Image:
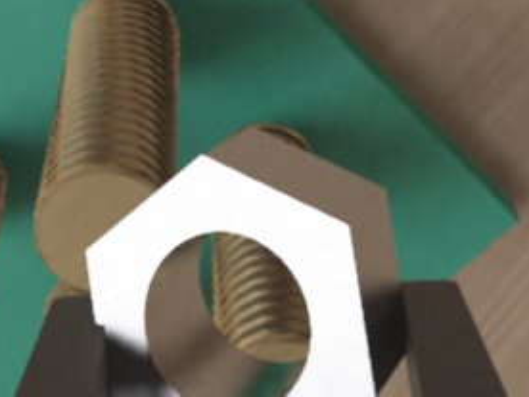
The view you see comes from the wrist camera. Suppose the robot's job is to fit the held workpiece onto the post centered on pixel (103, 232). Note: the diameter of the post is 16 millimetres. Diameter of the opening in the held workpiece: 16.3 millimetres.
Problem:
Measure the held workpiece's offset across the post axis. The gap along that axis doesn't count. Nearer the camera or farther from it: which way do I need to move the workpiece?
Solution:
Farther from it.

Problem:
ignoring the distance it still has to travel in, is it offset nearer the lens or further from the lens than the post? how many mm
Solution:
nearer the lens, 6.0 mm

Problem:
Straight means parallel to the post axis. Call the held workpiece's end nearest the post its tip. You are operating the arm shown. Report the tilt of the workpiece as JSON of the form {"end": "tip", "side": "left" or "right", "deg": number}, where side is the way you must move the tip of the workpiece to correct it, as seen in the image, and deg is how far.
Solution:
{"end": "tip", "side": "left", "deg": 22}

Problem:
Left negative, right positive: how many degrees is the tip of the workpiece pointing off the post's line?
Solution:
22°

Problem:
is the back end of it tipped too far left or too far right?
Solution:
left

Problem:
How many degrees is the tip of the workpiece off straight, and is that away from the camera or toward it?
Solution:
17°, away from the camera

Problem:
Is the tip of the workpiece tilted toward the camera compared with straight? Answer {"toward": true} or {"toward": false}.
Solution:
{"toward": false}

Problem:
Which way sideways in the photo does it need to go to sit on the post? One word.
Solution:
left

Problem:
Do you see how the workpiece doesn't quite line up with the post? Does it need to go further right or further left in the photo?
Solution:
It needs to go further left.

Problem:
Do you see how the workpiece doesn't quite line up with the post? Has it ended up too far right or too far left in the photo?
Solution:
It's ended up too far right.
